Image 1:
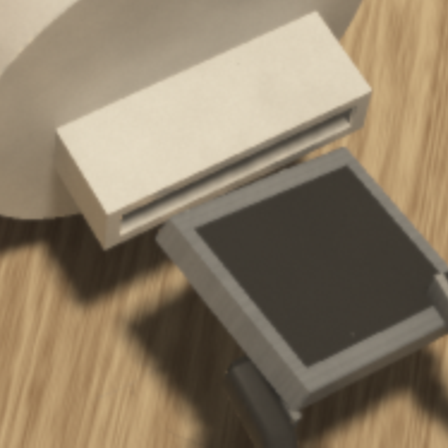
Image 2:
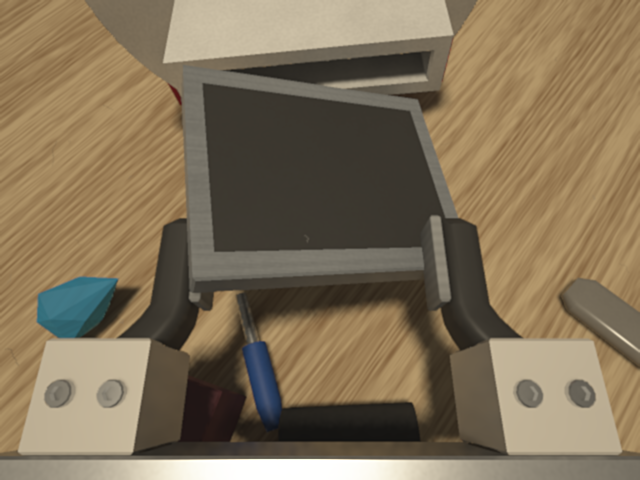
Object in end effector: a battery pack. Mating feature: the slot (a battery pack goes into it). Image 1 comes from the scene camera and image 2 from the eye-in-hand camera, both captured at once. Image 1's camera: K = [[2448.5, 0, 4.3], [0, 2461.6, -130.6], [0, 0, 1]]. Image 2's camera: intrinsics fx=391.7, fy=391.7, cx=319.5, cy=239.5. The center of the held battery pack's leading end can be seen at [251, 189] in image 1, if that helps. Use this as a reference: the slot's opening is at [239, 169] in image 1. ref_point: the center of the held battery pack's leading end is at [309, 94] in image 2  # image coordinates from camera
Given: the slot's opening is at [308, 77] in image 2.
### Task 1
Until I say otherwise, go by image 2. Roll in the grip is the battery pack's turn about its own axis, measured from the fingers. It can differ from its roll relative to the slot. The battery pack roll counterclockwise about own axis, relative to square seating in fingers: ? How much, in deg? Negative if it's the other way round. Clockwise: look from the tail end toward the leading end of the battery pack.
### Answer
-20

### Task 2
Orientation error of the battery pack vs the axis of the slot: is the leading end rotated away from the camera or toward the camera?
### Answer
Toward

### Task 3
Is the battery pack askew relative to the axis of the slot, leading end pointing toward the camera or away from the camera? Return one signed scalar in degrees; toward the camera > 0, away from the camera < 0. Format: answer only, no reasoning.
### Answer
2

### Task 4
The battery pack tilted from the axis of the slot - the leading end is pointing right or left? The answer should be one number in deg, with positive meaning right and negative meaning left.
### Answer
-8

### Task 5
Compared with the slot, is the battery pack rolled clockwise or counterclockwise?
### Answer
Clockwise

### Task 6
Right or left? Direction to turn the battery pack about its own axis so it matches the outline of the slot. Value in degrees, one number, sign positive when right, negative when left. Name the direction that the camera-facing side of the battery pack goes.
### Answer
-25
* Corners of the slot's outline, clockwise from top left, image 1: [123, 215], [354, 107], [350, 125], [121, 233]
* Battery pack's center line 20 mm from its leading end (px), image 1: [306, 255]
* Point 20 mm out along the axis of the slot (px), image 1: [284, 239]
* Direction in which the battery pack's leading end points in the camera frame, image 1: [-0.58, -0.68, 0.45]
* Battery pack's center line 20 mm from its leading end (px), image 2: [322, 159]
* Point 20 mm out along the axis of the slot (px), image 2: [310, 138]
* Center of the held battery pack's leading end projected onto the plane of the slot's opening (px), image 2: [308, 77]
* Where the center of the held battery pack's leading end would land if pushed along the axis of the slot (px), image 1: [238, 169]
